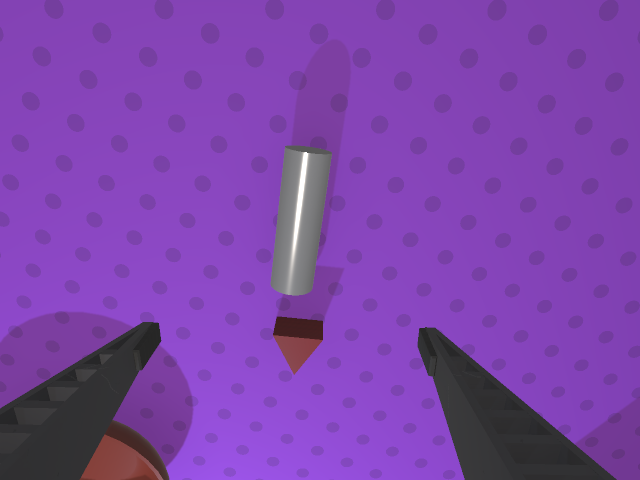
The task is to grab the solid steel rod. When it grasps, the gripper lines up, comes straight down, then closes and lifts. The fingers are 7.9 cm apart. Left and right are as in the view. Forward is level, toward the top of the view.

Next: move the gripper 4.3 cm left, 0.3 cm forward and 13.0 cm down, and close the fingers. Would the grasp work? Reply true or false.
false

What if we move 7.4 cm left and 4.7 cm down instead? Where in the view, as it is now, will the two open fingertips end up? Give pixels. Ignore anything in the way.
(26, 268) and (215, 272)

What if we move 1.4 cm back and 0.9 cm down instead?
(176, 351) and (408, 356)

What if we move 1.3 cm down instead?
(175, 310) and (409, 314)

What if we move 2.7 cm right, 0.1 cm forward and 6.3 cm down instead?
(272, 253) and (446, 256)

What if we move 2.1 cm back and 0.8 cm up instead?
(159, 404) and (418, 409)

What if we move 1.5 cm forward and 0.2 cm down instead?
(155, 284) and (420, 289)

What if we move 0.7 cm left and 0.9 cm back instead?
(142, 356) and (392, 361)
